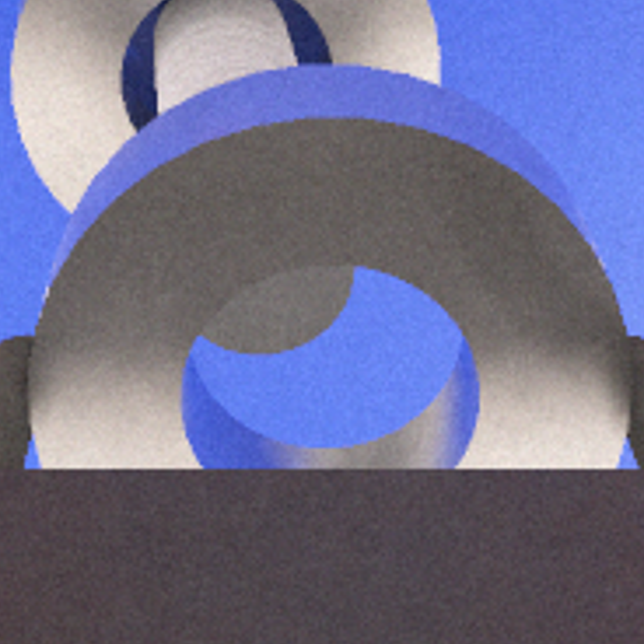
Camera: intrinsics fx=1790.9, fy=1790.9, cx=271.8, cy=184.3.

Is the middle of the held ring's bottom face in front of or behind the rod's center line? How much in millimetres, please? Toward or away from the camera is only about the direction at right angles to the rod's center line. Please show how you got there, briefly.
Leading end at (325, 327), rod at (263, 274)
Gap along the axis ≈ 2.1 mm
Pushed straight on, it lands at (322, 313)
Its miss has a component of 51.2 px away from the viewer
Scale that way ≈ 12.56 px/mm
Offset = 51.2 / 12.56 = 4.1 mm
Final answer: Behind, 4.1 mm

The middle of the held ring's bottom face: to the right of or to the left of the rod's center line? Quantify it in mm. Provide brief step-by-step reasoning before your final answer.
Leading end at (325, 327), rod at (263, 274)
Gap along the axis ≈ 2.1 mm
Pushed straight on, it lands at (322, 313)
Its miss has a component of 49.3 px to the right
Scale that way ≈ 14.1 px/mm
Offset = 49.3 / 14.1 = 3.5 mm
Final answer: Right, 3.5 mm

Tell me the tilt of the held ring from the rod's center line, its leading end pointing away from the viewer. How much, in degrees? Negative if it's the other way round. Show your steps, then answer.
If it were straight, the held ring would be seen about 29° from end-on
It's seen about 26° from end-on
Its rear end leans 29 - 26 = 3° toward the viewer, so its leading end points away from the viewer
Final answer: 3
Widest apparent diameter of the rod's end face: 184 px
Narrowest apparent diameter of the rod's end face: 164 px
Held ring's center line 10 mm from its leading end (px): (329, 395)
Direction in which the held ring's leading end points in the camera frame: [0.00, -0.37, 0.93]
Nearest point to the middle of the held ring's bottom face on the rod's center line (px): (265, 287)
